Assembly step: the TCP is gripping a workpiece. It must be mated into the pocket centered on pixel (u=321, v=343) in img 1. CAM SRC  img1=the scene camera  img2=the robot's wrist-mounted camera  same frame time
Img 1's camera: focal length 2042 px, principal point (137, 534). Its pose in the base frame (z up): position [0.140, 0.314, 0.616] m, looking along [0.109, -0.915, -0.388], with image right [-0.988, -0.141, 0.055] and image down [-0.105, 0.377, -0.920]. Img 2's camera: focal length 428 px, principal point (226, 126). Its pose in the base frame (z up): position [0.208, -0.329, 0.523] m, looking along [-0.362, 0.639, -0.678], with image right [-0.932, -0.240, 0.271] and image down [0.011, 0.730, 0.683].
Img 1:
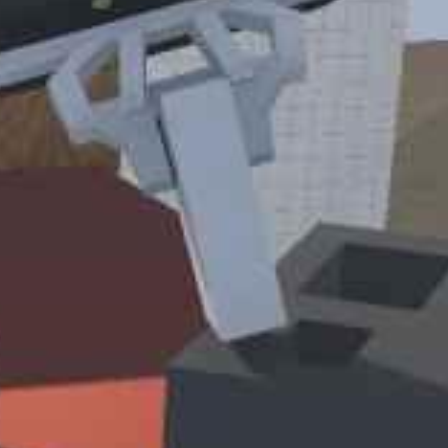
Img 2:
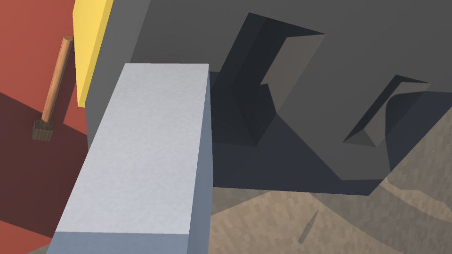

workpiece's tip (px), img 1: (246, 321)
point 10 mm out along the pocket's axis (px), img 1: (324, 310)
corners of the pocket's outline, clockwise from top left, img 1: (299, 318), (376, 329), (345, 369), (264, 357)
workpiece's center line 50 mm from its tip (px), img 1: (203, 153)
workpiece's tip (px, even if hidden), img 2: (174, 125)
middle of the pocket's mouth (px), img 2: (252, 89)
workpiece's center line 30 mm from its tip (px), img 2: (155, 218)
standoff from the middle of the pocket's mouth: 6.5 mm
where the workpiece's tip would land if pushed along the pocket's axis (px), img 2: (169, 109)
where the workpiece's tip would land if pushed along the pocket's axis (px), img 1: (244, 343)

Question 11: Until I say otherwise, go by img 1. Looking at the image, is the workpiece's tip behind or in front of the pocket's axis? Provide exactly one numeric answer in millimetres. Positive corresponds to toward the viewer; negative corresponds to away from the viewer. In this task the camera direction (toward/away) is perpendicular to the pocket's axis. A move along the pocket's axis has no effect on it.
6.2

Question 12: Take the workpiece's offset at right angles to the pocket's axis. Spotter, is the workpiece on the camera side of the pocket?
Yes

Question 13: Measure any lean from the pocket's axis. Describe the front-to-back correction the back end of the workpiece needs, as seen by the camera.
Leaning toward the camera

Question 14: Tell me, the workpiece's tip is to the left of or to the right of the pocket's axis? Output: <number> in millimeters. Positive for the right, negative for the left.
-22.4

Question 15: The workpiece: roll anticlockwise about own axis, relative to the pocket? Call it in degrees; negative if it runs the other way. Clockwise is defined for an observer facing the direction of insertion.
24

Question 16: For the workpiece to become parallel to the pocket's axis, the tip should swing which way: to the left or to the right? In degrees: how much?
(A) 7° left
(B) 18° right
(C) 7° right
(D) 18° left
D

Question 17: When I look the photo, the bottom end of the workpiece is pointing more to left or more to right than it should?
right
